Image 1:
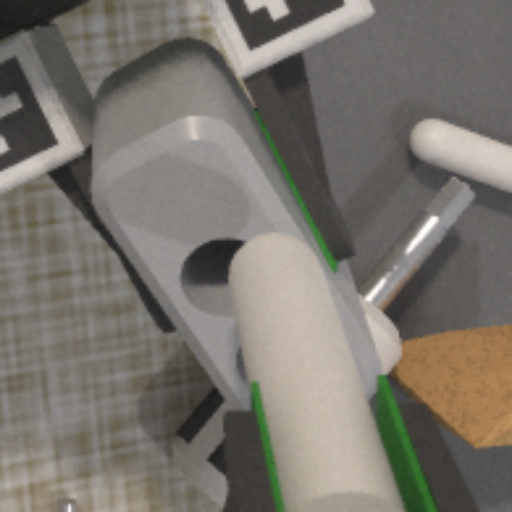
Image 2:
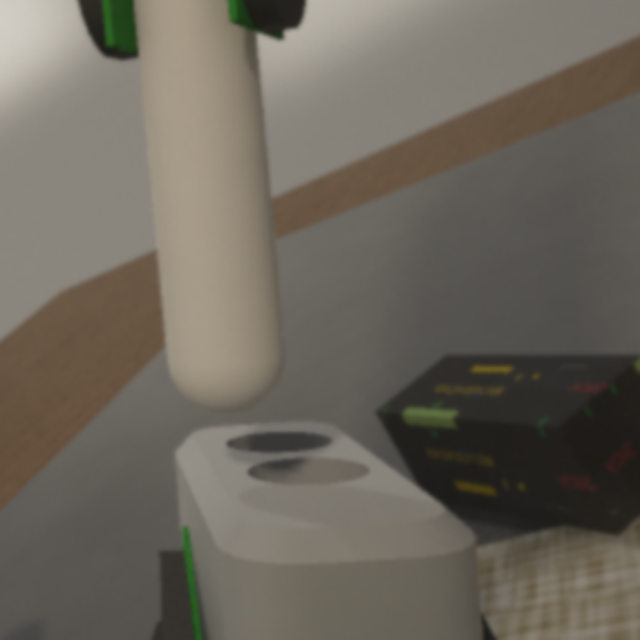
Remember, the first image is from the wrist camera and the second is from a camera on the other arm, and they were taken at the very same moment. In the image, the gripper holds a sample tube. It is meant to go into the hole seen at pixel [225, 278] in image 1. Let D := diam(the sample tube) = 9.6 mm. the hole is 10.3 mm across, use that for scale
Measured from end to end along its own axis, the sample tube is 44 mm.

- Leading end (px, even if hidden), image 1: x=269, y=257
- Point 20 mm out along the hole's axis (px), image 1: x=242, y=384
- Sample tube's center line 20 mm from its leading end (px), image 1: x=298, y=363
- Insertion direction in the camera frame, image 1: [0.07, -0.39, 0.92]
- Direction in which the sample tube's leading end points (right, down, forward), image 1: [0.06, -0.37, 0.93]
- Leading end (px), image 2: x=231, y=413
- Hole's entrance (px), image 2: x=307, y=470
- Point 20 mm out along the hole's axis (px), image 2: x=291, y=239
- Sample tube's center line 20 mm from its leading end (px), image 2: x=209, y=173
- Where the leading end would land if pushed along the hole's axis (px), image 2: x=236, y=484
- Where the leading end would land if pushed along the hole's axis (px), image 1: x=263, y=229
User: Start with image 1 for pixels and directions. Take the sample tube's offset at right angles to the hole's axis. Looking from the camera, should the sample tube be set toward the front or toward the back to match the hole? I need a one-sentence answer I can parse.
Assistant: It should be set toward the back.
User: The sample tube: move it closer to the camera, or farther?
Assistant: Farther
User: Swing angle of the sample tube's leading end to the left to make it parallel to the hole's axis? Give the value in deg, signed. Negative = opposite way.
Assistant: -1
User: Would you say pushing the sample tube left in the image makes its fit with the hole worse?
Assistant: No
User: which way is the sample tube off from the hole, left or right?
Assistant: right
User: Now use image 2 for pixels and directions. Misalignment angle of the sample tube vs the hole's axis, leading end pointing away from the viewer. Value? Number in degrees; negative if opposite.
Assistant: 1
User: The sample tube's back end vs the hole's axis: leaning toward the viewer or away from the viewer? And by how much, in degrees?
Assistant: 1 deg toward
